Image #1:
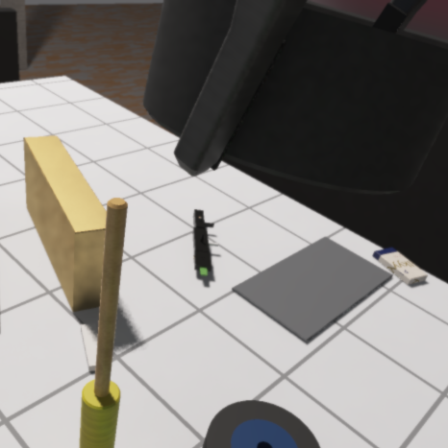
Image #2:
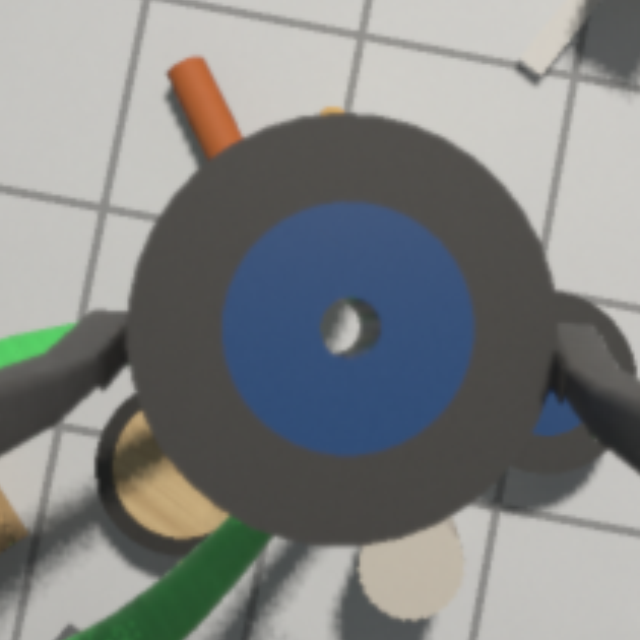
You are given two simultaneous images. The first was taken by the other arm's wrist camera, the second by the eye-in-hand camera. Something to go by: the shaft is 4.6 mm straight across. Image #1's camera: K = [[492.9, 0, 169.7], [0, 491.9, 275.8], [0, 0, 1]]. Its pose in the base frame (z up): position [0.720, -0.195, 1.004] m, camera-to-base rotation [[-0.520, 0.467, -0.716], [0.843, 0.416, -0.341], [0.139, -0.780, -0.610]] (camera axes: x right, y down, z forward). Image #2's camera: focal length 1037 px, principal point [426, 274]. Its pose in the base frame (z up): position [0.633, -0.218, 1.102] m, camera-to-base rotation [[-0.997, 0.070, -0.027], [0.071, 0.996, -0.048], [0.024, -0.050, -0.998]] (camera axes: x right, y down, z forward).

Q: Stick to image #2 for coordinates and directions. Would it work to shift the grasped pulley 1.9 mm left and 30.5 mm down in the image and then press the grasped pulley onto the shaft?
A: No. That move goes the wrong way. Tilt the grasped pulley's tail end 9 degrees left, pivoting on its bottom. Shift the grasped pulley 1.9 mm left and 30.5 mm up in the image. Then guide it straight on.
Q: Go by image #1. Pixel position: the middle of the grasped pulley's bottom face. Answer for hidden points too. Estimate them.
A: [274, 138]
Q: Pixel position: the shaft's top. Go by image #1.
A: [117, 201]
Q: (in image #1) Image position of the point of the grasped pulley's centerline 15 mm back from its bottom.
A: [307, 43]
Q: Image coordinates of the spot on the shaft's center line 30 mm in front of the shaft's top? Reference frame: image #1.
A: [129, 58]
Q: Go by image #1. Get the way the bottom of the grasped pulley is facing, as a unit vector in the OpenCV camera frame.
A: [-0.24, 0.84, 0.49]
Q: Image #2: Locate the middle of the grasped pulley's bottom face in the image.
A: [333, 326]
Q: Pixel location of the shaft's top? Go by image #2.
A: [332, 120]
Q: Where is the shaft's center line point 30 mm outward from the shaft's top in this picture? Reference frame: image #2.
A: [315, 70]
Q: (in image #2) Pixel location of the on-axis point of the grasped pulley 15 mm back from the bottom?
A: [346, 327]
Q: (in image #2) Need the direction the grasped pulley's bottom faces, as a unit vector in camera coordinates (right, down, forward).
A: [-0.19, 0.04, 0.98]
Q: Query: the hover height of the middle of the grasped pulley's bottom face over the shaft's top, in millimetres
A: 24.9 mm
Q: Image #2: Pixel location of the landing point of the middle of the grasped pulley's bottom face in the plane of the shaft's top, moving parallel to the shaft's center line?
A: [344, 326]
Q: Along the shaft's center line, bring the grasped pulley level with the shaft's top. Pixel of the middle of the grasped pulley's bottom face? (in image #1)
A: [240, 257]
